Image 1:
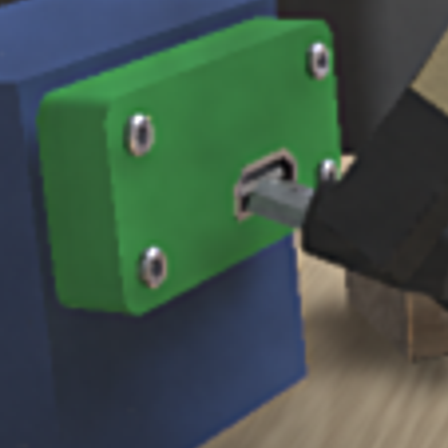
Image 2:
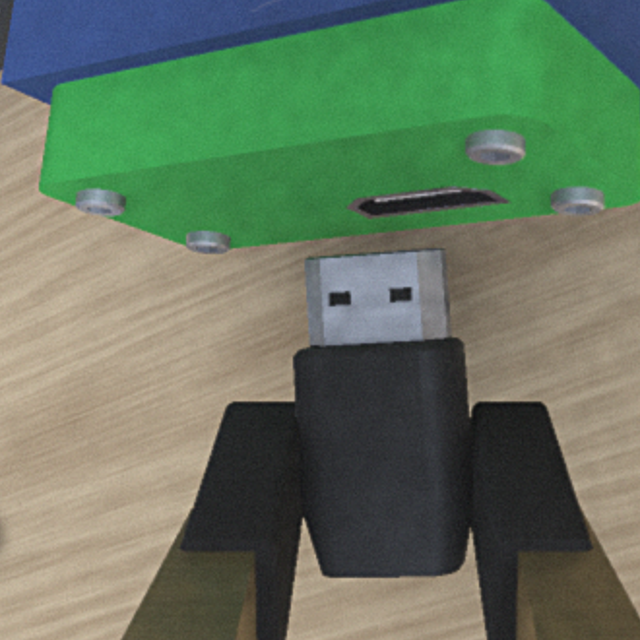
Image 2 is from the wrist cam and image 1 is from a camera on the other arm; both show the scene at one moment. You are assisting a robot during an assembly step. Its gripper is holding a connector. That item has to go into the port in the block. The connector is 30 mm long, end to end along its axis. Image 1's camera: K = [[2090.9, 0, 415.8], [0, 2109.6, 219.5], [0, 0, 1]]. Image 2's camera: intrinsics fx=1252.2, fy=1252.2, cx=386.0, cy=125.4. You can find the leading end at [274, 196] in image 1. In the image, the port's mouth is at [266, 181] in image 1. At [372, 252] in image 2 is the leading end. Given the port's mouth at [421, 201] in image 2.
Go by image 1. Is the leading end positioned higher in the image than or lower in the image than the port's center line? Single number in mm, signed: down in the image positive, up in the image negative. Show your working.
Leading end at [274, 196], port at [266, 181]
Gap along the axis ≈ 4.7 mm
Pushed straight in, it lands at [245, 194]
Its miss has a component of 13.8 px down in the image
Scale that way ≈ 7.29 px/mm
Offset = 13.8 / 7.29 = 1.9 mm
Answer: 1.9

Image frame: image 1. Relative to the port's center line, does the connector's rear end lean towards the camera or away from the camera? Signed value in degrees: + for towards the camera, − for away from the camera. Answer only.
-4

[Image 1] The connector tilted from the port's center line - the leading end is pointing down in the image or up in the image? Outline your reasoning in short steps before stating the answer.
Leading end at [274, 196]
20 mm back along its center line: [400, 243]
If it were straight, that would be at [403, 206]
The difference has a component of 37.5 px down in the image
At about 7.63 px/mm, that's 37.5 / 7.63 = 4.9 mm
Its rear end leans asin(4.9 / 20) = 14° that way, so its leading end points up in the image
Answer: up

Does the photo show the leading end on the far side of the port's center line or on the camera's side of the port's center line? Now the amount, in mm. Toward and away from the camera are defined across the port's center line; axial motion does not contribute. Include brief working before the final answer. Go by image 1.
Image 1: leading end at [274, 196], port at [266, 181]
Image 2: leading end at [372, 252], port at [421, 201]
Let g be the gap along the axis, d the offset away from image 1's camera, and s the offset downward in image 1
s ≈ 1.9 mm
In image 1 it looks 1.2 mm out along the axis: 0.85 g + 0.53 d = 1.2
In image 2 it looks -4.6 mm across the axis (right is positive): 0.97 d + 0.23 s = -4.6
Solving: g = 4.6 mm, d = -5.2 mm
Answer: camera's side, 5.2 mm

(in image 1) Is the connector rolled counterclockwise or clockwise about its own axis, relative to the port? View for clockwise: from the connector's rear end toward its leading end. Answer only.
clockwise
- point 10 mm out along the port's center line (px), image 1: [328, 186]
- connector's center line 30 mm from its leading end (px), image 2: [393, 562]
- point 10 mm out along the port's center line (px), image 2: [416, 301]
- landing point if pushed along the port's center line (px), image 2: [375, 208]

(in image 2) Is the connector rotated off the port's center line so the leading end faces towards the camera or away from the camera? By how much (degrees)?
towards, 13°

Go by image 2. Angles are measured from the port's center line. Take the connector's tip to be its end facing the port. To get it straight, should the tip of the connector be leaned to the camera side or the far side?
Lean it 13° to the far side.
